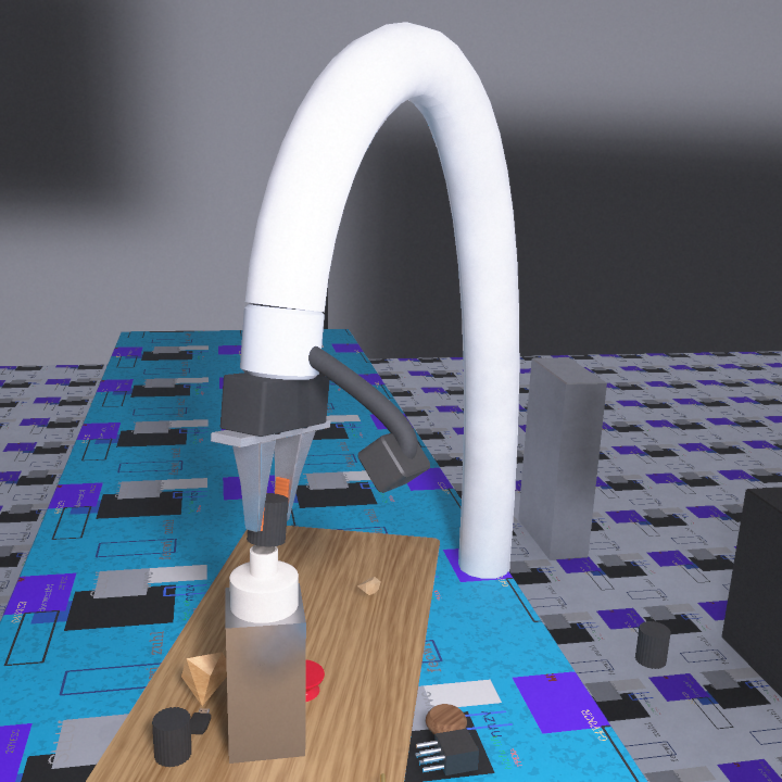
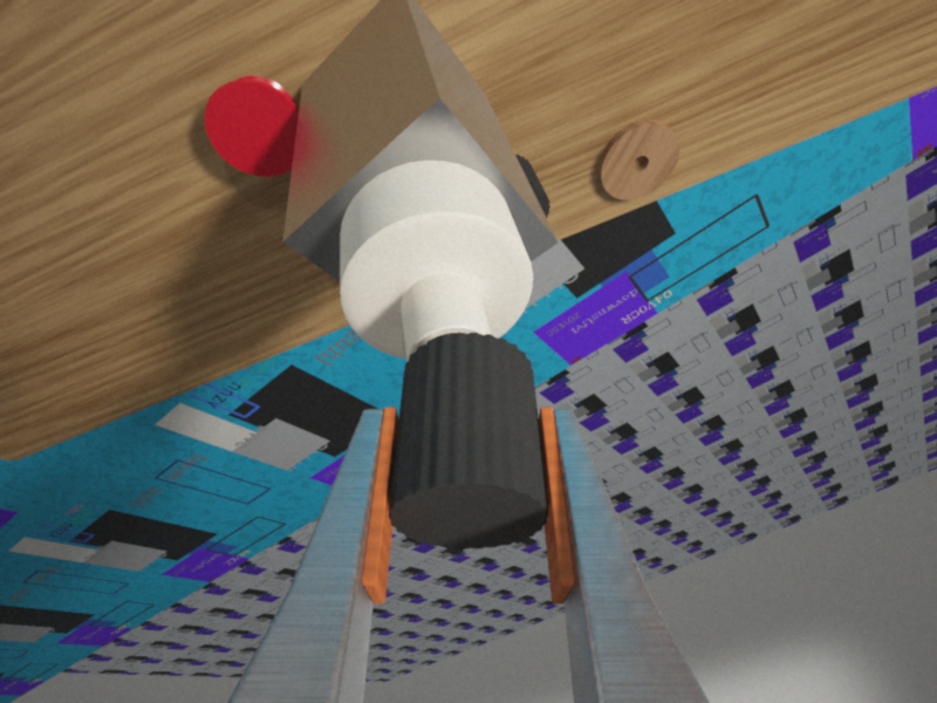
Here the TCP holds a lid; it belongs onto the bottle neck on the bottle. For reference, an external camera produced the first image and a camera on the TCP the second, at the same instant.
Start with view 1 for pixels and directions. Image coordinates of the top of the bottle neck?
[263, 549]

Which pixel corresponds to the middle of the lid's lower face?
[266, 540]

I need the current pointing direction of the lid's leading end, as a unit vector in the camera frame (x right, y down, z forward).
[-0.09, 0.99, 0.13]

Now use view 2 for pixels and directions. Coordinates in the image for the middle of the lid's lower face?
[468, 376]

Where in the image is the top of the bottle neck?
[451, 358]

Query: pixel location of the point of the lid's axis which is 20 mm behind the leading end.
[468, 461]

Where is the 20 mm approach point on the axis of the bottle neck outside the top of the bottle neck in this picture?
[466, 432]

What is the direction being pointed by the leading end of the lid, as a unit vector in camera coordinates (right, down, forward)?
[0.00, -0.75, 0.66]

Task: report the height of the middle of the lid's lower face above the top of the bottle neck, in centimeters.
0.9

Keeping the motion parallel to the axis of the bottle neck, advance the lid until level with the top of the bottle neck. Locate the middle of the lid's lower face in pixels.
[461, 346]

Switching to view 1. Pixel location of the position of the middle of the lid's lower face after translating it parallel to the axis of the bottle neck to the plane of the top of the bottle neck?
[266, 551]

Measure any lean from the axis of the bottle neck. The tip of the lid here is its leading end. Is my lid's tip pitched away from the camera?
No.

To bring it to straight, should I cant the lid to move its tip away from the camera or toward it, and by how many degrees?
Tip away from the camera, 9°

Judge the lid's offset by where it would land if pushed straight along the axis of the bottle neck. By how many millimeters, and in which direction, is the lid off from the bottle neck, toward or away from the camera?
4 mm toward the camera

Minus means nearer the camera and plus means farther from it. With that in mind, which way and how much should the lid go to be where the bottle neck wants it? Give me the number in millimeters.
+4 mm

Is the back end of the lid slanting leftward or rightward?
It slants rightward.

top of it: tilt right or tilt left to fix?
left

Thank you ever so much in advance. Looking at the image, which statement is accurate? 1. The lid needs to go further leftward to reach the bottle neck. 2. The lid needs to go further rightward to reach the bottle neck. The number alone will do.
1

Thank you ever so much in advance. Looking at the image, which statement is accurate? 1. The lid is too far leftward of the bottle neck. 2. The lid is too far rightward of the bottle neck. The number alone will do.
2
